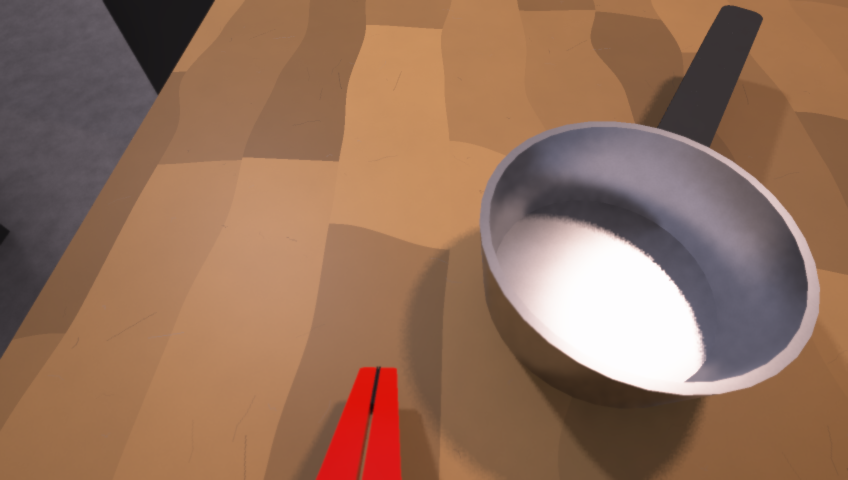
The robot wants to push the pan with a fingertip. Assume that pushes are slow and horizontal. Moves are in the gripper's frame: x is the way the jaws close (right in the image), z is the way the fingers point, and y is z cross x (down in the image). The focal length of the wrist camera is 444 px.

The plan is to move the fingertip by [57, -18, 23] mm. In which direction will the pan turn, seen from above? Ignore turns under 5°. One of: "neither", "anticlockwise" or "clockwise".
neither

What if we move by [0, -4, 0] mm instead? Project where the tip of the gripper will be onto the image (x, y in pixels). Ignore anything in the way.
[378, 361]

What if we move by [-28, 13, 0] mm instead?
[302, 400]
